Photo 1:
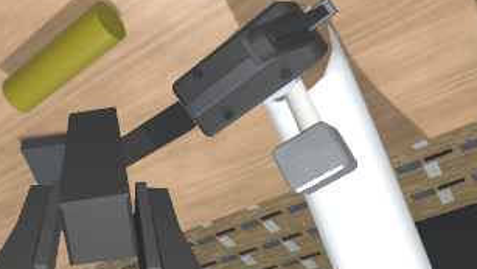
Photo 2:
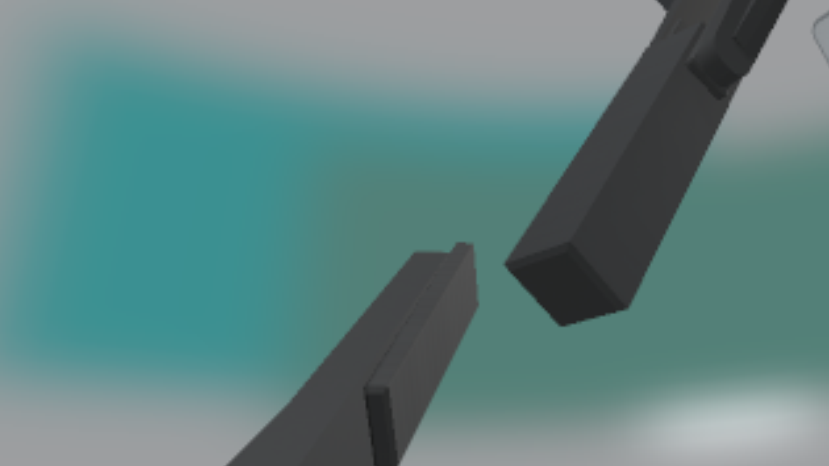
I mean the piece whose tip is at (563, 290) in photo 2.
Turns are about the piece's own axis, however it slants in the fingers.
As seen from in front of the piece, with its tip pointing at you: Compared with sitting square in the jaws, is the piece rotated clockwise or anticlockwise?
clockwise
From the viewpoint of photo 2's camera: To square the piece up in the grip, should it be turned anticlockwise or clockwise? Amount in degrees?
anticlockwise, 10 degrees
